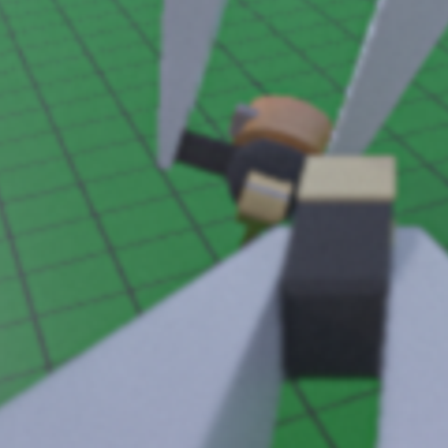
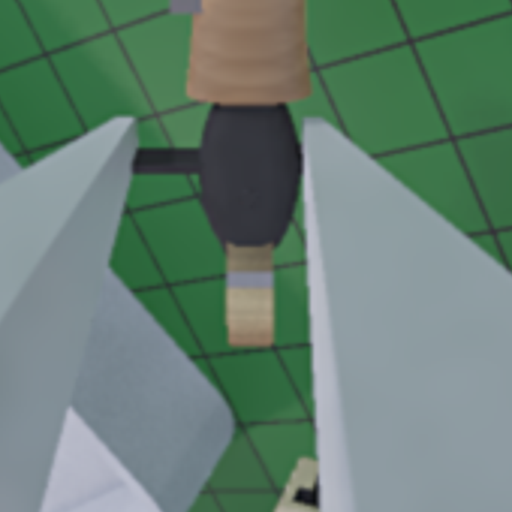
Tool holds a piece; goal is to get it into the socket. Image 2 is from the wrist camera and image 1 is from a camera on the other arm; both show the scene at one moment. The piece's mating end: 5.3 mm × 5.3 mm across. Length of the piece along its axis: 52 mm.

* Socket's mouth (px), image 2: [326, 489]
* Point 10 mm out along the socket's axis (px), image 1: [355, 168]
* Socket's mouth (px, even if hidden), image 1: [352, 195]
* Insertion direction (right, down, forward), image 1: [0.02, 0.29, -0.96]
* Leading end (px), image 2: [251, 336]
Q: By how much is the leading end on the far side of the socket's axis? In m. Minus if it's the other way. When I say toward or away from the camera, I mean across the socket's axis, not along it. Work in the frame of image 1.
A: +0.012
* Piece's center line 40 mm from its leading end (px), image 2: [248, 23]
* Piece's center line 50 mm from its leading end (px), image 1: [289, 126]
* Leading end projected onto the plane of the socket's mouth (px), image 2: [251, 418]
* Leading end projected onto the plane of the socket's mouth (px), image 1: [239, 272]
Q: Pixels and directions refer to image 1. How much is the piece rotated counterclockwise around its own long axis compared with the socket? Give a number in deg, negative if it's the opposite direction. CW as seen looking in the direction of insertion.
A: +19
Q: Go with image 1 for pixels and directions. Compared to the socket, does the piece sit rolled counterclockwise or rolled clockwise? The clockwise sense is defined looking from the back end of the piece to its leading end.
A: Counterclockwise
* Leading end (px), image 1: [252, 235]
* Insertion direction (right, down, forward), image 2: [0.00, 0.96, 0.26]
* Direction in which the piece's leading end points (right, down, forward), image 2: [0.00, 0.96, 0.26]
